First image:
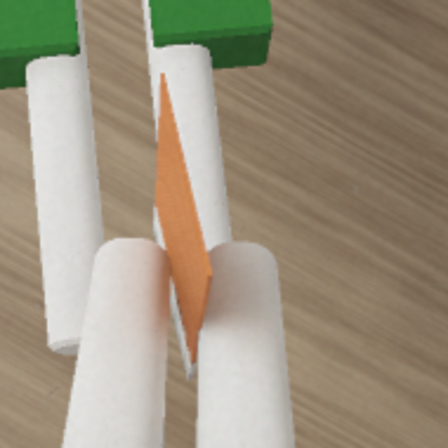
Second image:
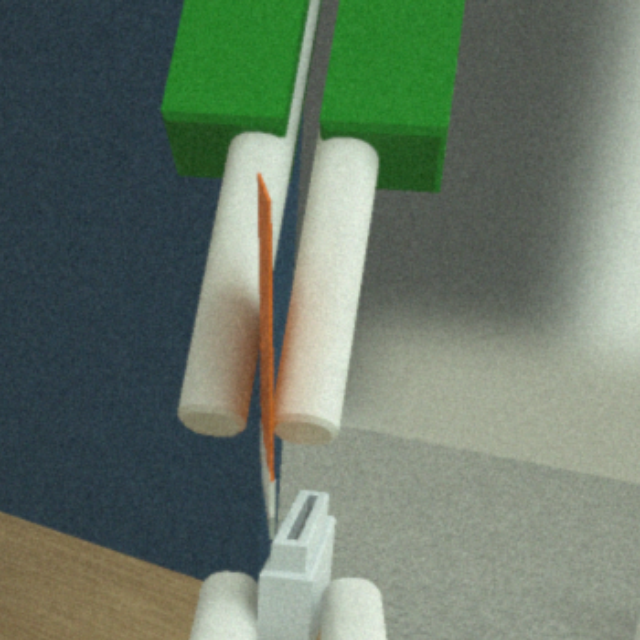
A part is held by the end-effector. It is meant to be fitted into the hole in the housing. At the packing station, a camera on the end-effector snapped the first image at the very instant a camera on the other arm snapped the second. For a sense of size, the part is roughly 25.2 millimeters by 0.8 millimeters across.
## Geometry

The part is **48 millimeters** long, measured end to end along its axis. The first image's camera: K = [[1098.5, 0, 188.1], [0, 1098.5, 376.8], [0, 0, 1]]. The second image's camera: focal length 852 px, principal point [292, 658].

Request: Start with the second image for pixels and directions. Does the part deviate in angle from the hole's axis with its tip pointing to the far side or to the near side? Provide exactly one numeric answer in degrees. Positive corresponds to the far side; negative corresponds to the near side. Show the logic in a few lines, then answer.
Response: If it were straight, the part would be seen about 72° from end-on
It's seen about 63° from end-on
Its rear end leans 72 - 63 = 9° to the near side, so its tip points to the far side
=> 9
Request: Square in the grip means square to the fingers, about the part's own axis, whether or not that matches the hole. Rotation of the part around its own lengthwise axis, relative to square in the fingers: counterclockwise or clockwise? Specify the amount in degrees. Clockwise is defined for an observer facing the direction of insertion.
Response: Counterclockwise, 14°
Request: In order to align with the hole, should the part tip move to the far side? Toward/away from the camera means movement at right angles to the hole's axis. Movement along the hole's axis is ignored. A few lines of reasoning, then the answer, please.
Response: Tip at [267, 503], hole at [302, 514]
Gap along the axis ≈ 3.0 mm
Pushed straight in, it lands at [266, 520]
Its miss has a component of 8.4 px to the near side
Scale that way ≈ 1.84 px/mm
Offset = 8.4 / 1.84 = 4.6 mm
=> Yes
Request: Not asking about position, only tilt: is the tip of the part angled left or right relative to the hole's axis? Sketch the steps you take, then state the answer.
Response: Tip at [267, 503]
30 mm back along its center line: [265, 322]
If it were straight, that would be at [276, 316]
The difference has a component of 10.2 px left
At about 6.55 px/mm, that's 10.2 / 6.55 = 1.6 mm
Its rear end leans asin(1.6 / 30) = 3° that way, so its tip points right
=> Right
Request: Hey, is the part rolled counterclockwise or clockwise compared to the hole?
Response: Counterclockwise
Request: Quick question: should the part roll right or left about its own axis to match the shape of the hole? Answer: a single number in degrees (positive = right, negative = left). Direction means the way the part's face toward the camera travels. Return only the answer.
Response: -14
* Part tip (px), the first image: [173, 303]
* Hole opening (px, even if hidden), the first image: [136, 338]
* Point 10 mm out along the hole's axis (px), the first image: [134, 331]
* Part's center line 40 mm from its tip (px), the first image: [182, 200]
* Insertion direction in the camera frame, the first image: [-0.01, 0.08, 1.00]
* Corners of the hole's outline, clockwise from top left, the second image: [308, 492], [317, 494], [297, 539], [285, 538]
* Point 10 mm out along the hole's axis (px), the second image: [306, 458]
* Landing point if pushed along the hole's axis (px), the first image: [173, 305]
